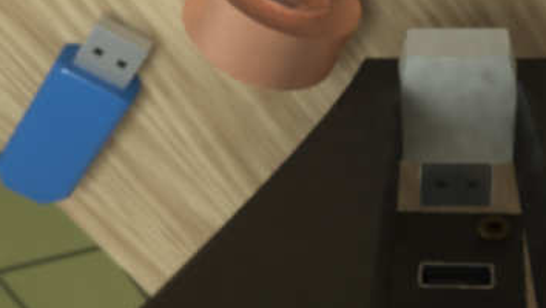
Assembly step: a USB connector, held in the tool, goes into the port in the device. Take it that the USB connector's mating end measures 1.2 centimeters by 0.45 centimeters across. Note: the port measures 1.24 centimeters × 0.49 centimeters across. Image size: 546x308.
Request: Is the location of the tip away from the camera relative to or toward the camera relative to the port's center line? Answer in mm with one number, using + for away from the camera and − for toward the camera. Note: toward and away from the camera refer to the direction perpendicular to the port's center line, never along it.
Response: 2.1

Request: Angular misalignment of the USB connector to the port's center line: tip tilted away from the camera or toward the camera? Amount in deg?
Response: away, 5°

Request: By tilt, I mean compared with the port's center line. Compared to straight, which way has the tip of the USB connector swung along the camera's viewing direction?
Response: Away from the camera

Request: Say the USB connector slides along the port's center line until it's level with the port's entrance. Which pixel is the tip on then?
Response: (455, 266)

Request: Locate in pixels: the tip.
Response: (456, 197)

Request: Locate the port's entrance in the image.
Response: (456, 275)

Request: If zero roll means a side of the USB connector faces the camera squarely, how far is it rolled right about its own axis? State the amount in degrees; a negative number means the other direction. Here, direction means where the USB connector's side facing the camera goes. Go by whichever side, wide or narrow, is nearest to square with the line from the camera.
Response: 1

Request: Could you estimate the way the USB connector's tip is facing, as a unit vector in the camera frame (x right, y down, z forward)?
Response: [0.01, 0.76, 0.65]

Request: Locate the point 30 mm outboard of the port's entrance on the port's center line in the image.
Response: (457, 145)
